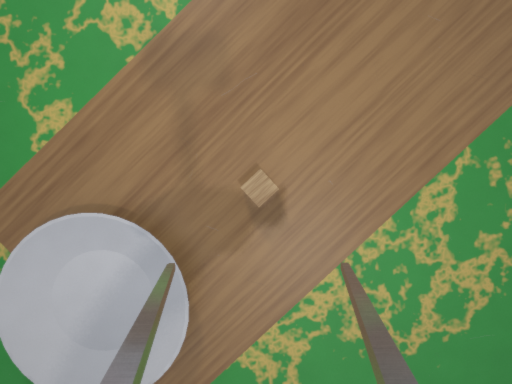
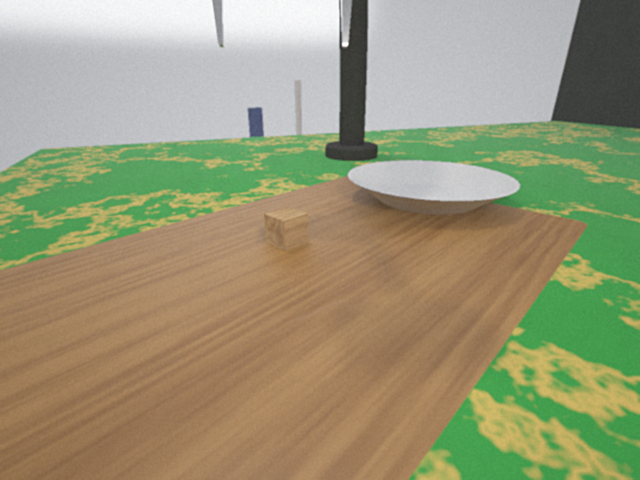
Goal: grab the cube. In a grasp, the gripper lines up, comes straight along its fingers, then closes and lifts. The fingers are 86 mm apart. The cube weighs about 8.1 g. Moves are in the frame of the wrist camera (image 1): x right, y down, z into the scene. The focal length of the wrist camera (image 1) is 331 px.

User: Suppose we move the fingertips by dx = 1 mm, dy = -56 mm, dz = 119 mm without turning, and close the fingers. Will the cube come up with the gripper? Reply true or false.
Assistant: false

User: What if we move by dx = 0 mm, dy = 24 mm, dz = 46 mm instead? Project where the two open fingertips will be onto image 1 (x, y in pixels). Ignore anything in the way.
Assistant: [192, 285] and [322, 285]

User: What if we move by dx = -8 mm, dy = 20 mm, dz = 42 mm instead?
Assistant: [179, 281] and [312, 280]

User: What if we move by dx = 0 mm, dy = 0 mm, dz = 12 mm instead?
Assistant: [180, 260] and [335, 260]

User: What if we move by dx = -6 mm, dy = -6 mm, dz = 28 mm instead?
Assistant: [176, 244] and [318, 243]

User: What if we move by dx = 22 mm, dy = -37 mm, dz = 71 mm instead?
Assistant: [228, 193] and [345, 192]

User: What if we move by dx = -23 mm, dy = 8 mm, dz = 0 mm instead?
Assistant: [131, 280] and [297, 279]

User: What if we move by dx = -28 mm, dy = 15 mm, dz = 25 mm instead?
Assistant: [139, 282] and [283, 281]

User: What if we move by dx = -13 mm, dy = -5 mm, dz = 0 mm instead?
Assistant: [149, 256] and [314, 256]
